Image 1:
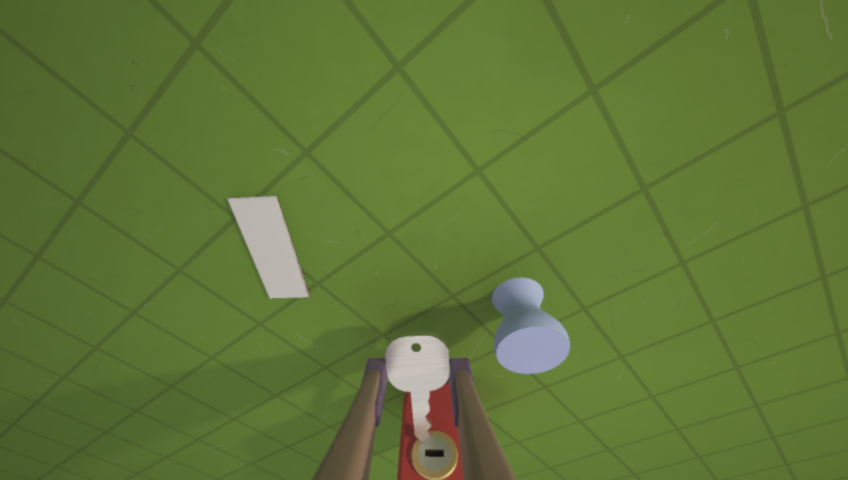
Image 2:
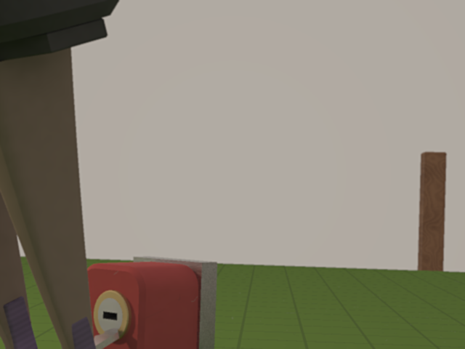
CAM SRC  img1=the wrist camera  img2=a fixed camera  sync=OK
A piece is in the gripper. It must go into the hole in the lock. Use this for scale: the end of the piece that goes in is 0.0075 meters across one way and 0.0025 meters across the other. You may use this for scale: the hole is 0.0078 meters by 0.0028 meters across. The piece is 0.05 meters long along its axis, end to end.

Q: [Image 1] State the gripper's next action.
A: Swing the piece's back end 2 degrees to the right and 19 degrees nearer to the camera, pivoting on its tip. Shift the piece 4 mm to the right and 6 mm nearer to the camera. Then push it straight in.
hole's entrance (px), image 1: [434, 453]
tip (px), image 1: [424, 439]
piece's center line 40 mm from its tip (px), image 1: [417, 355]
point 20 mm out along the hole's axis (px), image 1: [434, 427]
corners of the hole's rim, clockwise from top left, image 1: [425, 449], [444, 449], [444, 457], [424, 456]
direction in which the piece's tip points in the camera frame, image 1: [0.07, 0.96, 0.25]
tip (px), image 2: [116, 331]
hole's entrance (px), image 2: [110, 315]
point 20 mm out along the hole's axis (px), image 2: [70, 319]
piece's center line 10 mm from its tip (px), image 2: [98, 342]
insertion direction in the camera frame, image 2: [0.64, 0.04, 0.77]
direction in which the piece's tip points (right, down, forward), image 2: [0.57, -0.29, 0.77]
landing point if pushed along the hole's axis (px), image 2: [117, 331]
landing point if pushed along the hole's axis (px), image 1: [424, 439]
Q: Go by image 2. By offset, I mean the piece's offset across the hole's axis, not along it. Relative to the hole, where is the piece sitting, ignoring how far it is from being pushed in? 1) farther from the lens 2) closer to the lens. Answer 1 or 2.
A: 2
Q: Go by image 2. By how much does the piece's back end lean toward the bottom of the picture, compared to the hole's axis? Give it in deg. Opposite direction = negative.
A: +19
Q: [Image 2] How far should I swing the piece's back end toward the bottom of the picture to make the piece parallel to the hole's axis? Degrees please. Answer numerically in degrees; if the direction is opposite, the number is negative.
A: -19
